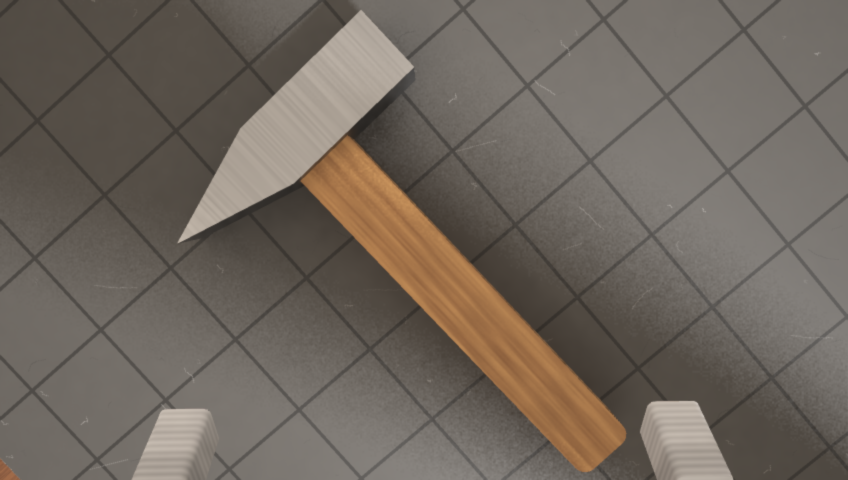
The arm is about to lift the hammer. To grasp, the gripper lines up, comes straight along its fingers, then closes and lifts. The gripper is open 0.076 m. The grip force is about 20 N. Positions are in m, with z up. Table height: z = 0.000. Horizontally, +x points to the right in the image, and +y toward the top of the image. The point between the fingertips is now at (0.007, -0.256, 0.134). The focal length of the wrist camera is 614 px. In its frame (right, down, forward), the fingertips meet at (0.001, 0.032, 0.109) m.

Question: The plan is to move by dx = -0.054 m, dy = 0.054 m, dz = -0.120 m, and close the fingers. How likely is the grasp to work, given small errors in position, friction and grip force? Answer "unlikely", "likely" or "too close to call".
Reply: too close to call

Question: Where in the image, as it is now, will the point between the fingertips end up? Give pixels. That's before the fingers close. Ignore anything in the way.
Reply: (279, 154)
